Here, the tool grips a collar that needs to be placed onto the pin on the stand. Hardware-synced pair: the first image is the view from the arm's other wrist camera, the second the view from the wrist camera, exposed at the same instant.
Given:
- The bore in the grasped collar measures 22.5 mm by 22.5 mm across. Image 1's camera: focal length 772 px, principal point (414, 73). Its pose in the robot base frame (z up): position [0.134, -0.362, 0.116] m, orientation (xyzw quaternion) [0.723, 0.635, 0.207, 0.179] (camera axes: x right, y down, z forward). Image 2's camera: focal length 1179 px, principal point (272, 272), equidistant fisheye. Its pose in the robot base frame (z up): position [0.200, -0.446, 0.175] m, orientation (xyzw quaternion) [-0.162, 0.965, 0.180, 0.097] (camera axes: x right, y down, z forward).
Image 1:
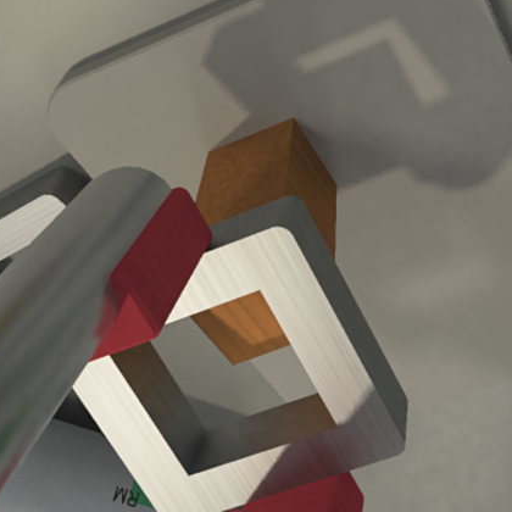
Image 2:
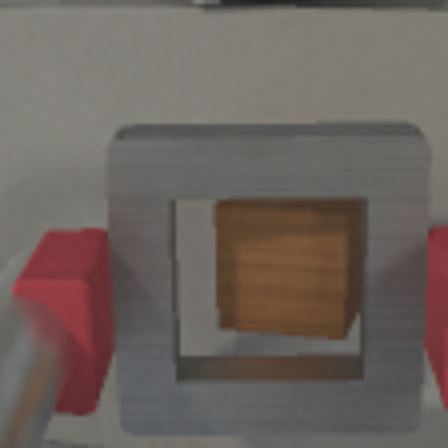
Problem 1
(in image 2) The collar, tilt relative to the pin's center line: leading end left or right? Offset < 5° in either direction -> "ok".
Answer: Left

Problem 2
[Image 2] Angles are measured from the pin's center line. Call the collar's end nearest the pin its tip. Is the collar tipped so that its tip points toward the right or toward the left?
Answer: Its tip points toward the left.

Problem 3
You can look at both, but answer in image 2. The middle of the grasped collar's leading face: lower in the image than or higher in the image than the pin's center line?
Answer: Higher

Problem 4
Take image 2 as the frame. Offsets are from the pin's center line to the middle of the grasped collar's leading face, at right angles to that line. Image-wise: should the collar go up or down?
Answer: Down

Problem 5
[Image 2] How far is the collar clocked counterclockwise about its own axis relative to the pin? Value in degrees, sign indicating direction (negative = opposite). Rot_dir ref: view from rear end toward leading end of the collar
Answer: 0

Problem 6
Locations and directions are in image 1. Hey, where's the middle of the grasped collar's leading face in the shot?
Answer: (238, 345)

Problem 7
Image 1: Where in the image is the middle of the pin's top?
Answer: (254, 313)

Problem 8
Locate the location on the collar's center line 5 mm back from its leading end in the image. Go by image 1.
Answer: (229, 370)

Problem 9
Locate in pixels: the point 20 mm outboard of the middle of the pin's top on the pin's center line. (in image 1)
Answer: (237, 442)

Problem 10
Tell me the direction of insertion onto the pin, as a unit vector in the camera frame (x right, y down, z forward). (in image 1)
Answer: [-0.07, -0.52, 0.85]

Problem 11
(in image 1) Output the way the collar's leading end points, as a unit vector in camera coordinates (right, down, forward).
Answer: [0.04, -0.32, 0.95]

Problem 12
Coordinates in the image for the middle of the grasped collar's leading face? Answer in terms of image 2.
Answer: (269, 270)

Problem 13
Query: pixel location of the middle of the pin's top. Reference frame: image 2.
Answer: (279, 273)

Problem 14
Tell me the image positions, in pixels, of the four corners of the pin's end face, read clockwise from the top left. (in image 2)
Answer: (214, 204), (346, 213), (344, 340), (217, 329)

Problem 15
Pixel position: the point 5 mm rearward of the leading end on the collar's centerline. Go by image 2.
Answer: (269, 283)

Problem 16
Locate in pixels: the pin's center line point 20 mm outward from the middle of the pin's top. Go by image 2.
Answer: (236, 330)

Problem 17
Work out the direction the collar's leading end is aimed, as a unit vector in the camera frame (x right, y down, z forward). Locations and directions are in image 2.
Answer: [0.00, -0.32, 0.95]

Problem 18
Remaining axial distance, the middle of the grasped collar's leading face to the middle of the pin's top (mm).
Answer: 4.8 mm

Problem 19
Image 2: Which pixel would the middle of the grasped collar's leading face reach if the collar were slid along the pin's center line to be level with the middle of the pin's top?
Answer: (278, 258)

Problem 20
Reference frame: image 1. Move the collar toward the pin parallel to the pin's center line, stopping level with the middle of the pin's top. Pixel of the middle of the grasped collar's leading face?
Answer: (242, 318)

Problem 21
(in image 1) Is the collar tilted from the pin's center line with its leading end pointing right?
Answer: Yes

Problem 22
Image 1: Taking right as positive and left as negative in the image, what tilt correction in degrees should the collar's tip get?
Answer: -9°
